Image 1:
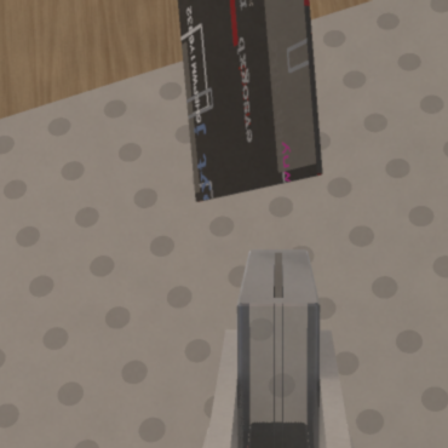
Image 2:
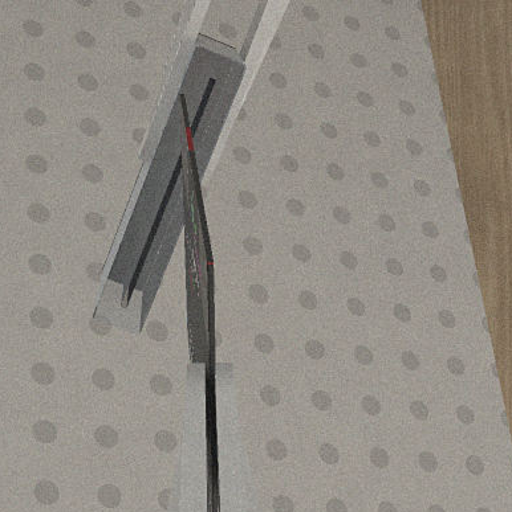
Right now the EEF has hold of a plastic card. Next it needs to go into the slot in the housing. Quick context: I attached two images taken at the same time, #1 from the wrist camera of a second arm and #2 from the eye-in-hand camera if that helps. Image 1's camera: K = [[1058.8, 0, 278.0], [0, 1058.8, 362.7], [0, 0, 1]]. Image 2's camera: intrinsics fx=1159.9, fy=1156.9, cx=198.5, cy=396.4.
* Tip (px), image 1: (250, 190)
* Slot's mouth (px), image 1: (278, 271)
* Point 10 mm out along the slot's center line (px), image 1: (278, 211)
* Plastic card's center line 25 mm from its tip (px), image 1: (237, 36)
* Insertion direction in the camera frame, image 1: [0.00, 0.98, 0.22]
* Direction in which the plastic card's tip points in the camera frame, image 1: [0.08, 0.99, 0.11]
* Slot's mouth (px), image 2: (166, 197)
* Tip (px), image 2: (186, 222)
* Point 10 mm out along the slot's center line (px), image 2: (166, 207)
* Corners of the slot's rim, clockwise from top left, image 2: (208, 81), (214, 84), (127, 305), (121, 303)
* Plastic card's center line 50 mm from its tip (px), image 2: (199, 326)
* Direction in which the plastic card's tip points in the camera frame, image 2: [-0.06, -0.49, 0.87]
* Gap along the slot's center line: 13.4 mm
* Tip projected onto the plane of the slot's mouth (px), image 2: (185, 208)
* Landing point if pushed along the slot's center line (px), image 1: (250, 270)
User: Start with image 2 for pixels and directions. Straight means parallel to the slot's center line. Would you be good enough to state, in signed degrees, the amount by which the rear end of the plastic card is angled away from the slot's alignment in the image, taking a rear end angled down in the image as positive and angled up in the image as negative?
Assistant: +8°
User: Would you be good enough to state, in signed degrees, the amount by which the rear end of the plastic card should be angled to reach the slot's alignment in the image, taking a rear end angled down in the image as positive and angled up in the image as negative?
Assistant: -8°
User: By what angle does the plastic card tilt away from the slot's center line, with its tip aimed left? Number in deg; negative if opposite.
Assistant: 2
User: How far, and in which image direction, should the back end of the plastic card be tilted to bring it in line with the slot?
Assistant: 2° to the left
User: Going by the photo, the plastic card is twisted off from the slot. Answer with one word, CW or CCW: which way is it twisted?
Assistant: CCW
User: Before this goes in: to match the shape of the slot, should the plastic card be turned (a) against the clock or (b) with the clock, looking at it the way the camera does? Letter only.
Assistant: b
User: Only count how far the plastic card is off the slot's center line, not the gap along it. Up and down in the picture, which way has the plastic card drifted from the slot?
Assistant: Down
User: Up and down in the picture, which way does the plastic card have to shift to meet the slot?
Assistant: Up
